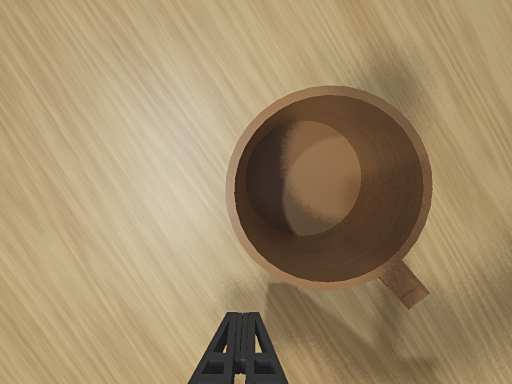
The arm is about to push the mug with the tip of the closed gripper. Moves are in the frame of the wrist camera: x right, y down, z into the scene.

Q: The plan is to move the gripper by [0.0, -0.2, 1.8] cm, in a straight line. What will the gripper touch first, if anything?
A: Nothing

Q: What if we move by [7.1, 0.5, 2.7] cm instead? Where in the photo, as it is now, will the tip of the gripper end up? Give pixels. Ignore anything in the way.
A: [374, 309]

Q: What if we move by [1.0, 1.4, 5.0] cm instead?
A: [261, 307]

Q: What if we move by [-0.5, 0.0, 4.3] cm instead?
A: [237, 290]

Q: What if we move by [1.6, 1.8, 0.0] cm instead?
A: [277, 356]

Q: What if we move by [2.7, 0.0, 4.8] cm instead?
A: [289, 287]
